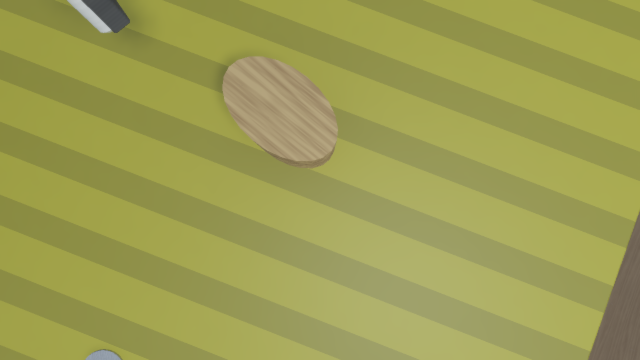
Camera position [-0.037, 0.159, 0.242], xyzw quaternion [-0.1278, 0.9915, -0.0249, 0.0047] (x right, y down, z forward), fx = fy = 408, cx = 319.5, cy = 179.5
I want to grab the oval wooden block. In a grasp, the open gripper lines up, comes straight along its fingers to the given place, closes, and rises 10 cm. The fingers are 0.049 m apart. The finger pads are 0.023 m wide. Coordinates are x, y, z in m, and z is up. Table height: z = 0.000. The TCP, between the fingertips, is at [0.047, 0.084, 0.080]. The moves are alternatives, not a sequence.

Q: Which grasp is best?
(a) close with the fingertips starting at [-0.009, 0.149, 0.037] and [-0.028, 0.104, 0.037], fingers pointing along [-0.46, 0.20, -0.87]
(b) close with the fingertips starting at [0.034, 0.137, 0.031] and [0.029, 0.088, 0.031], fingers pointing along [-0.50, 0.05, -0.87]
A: (a)

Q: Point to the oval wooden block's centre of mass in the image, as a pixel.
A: [283, 117]

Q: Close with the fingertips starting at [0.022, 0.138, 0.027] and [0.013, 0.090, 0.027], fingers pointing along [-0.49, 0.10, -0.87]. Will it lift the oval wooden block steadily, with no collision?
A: Yes.

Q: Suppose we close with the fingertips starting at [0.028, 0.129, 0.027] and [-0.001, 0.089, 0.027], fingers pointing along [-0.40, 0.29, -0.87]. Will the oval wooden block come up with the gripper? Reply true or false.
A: true

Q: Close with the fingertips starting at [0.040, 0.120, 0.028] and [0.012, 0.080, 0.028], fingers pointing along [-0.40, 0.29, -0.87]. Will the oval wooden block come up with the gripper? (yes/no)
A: no

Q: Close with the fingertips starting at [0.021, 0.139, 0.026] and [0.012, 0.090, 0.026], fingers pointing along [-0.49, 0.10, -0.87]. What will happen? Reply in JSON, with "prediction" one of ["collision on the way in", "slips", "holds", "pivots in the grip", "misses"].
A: {"prediction": "holds"}

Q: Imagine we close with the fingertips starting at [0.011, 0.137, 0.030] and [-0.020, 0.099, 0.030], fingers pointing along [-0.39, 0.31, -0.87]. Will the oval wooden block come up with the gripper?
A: Yes.

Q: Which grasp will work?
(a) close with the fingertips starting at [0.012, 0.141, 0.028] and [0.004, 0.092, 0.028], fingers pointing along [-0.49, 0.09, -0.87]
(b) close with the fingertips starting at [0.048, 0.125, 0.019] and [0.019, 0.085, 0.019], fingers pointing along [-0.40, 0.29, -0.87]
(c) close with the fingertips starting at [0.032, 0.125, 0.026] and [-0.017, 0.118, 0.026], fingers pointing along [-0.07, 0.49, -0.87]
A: (a)
